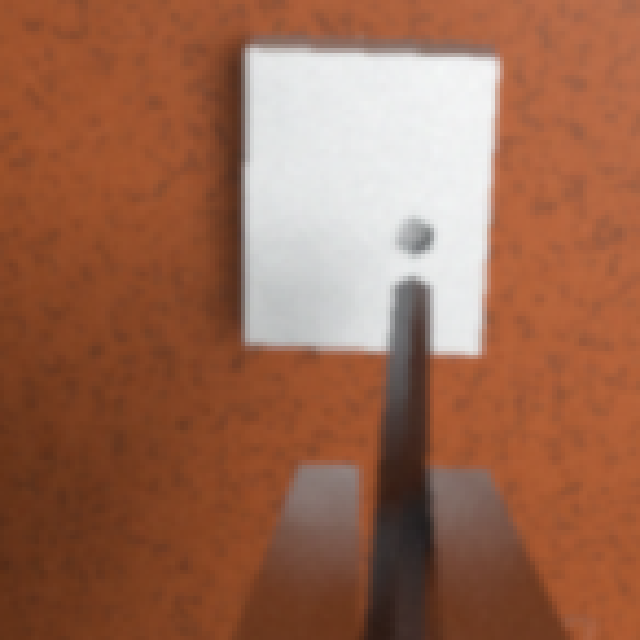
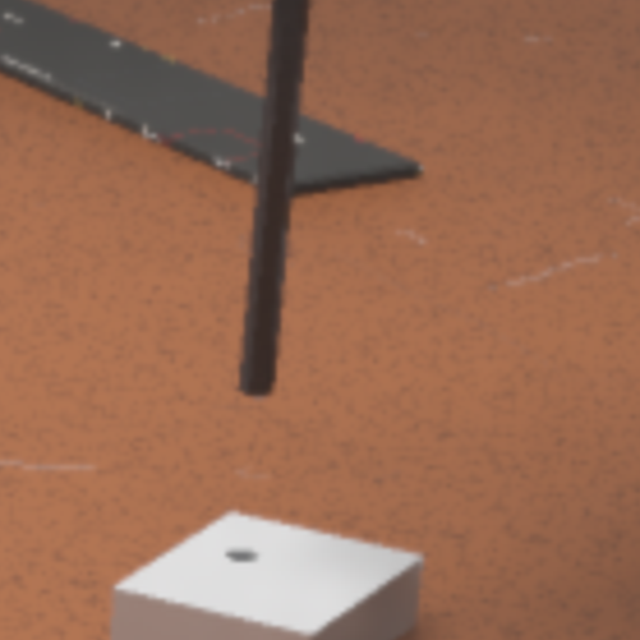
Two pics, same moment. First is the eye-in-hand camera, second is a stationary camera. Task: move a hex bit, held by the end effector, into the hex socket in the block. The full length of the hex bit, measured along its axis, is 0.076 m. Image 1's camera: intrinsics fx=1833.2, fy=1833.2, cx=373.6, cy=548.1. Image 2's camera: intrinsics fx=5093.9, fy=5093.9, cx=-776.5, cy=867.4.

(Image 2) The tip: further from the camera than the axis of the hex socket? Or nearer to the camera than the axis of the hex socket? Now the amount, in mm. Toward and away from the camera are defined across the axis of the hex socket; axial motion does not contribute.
0 mm
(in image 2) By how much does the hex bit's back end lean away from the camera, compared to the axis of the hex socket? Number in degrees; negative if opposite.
0
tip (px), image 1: (412, 295)
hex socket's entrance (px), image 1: (414, 236)
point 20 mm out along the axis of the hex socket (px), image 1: (410, 301)
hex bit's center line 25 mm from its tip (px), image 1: (406, 398)
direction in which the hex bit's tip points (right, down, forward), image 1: [0.04, -0.42, 0.90]
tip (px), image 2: (255, 392)
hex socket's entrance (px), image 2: (242, 555)
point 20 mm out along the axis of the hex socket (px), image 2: (258, 379)
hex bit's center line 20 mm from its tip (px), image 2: (272, 211)
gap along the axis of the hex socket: 18 mm
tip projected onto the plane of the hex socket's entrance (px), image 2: (241, 555)
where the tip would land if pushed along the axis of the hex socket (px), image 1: (415, 236)
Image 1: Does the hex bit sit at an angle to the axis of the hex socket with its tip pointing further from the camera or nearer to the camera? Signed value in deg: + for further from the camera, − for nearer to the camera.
0
